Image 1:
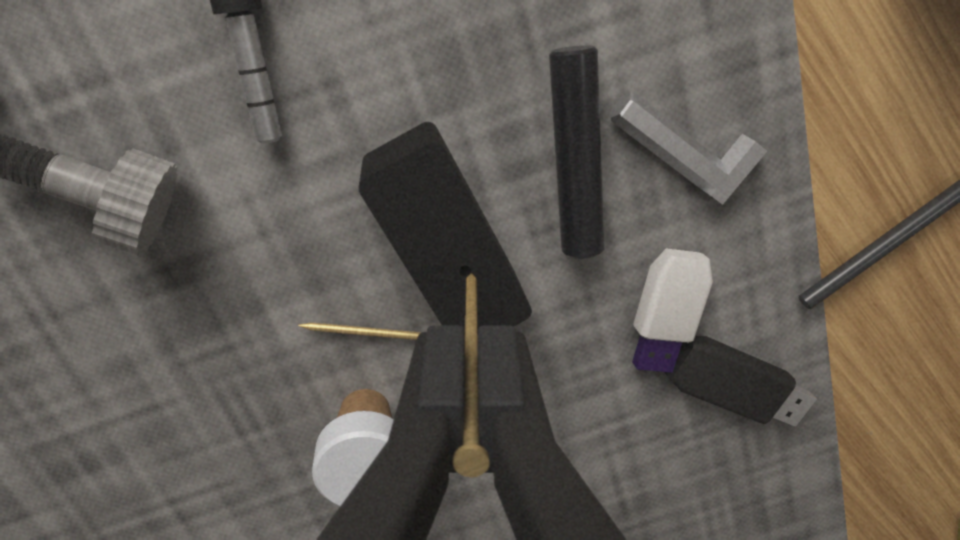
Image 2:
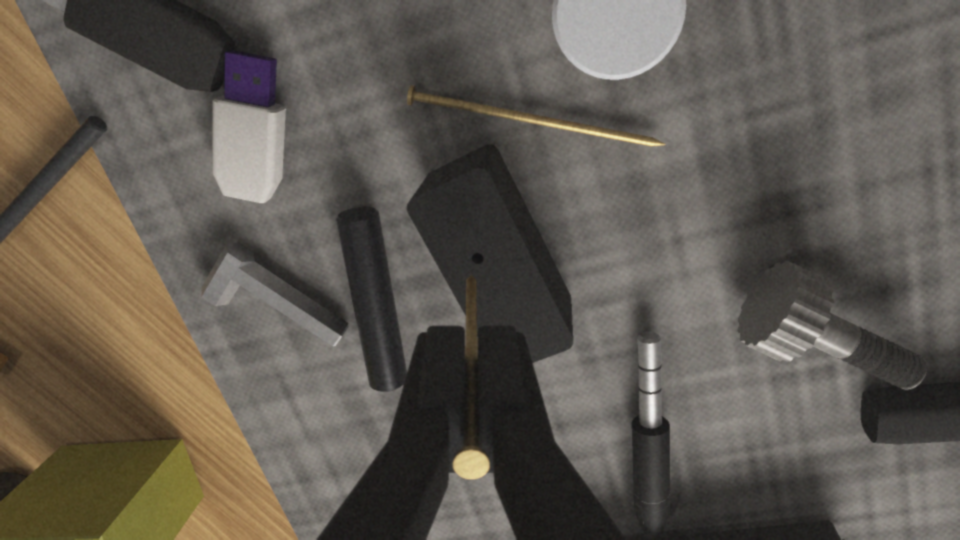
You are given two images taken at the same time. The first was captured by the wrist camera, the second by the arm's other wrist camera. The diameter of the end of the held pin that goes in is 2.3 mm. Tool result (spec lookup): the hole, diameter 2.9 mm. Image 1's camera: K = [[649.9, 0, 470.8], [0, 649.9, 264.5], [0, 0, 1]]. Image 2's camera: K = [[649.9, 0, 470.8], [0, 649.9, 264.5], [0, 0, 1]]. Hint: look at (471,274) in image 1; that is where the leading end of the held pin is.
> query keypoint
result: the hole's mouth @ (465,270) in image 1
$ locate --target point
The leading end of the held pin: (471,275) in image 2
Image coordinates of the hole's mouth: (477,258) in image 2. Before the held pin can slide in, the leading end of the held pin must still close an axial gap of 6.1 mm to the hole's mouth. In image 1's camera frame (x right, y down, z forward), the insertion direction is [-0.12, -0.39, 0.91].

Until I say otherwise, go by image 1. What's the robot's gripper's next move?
Tilt the held pin's rear end 7° right, pivoting on its leading end. Move the held pin 1.2 mm left and 1.5 mm farther from the camera. Then guide it straight in.
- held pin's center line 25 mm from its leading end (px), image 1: (471,324)
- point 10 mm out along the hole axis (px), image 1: (469,288)
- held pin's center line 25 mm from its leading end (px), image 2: (471,326)
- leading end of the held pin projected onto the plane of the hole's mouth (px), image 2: (474,265)
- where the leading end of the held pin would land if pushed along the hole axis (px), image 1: (468,264)
